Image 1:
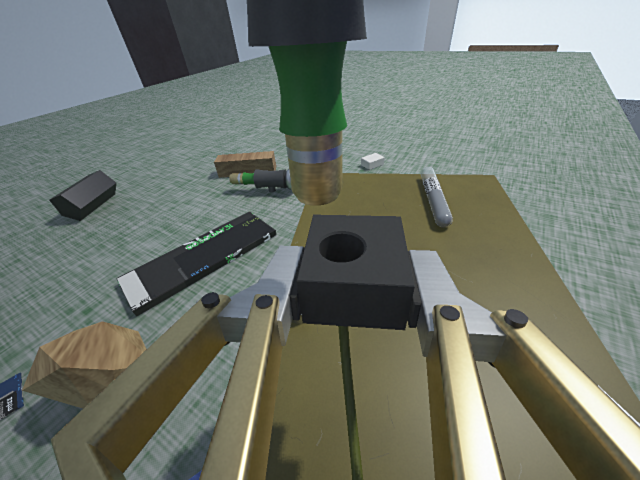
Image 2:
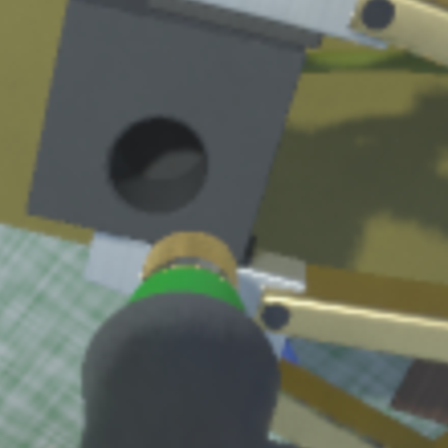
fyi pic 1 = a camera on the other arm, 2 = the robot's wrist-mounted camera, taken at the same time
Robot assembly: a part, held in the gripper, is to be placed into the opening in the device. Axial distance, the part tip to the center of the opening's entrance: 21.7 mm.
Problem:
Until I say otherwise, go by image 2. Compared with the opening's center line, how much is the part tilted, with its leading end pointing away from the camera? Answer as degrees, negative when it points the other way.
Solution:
0
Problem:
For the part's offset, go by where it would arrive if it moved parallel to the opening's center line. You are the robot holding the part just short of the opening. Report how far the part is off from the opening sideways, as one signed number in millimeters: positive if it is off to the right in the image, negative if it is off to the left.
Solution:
+6 mm
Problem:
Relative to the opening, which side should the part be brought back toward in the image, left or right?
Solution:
Left
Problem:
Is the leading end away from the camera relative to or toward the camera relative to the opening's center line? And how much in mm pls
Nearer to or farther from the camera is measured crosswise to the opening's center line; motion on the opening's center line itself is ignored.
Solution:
7 mm away
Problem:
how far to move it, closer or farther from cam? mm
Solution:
closer, 7 mm
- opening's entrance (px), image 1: (341, 245)
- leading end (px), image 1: (317, 195)
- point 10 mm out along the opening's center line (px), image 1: (341, 219)
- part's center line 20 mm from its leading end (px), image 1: (312, 111)
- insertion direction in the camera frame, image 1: [0.05, 0.79, 0.61]
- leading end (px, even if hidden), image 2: (190, 270)
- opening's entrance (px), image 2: (158, 168)
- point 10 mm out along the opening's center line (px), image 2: (155, 191)
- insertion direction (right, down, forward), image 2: [0.12, -0.52, 0.85]
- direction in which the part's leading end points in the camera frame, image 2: [0.15, -0.52, 0.84]
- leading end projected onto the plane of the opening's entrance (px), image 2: (192, 213)
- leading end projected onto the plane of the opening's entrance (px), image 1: (321, 258)
